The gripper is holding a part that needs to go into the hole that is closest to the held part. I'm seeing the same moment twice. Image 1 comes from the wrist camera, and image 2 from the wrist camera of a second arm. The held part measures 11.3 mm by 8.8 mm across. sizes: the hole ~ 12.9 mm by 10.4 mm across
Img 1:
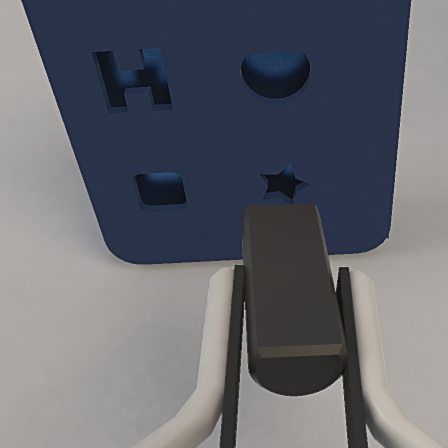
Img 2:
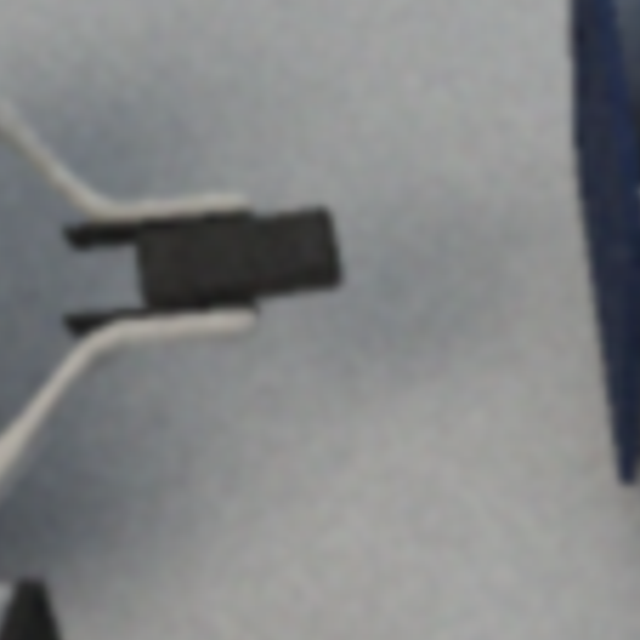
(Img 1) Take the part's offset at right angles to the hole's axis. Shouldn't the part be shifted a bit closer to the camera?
Yes
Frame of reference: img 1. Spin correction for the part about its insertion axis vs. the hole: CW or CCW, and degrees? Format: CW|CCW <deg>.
CCW 5
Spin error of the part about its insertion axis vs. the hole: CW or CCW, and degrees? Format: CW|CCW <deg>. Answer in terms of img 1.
CW 5
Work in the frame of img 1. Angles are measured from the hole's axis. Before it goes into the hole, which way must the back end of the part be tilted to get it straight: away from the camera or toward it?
The back end must be tilted 2° away from the camera.
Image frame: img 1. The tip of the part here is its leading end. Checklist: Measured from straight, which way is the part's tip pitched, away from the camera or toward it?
The tip is pitched 2° away from the camera.
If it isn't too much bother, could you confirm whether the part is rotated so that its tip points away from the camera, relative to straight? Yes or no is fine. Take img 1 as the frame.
Yes
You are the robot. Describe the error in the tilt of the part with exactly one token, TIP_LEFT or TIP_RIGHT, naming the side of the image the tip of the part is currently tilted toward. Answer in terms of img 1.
TIP_LEFT
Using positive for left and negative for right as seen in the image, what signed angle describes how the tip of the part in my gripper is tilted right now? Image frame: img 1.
3°
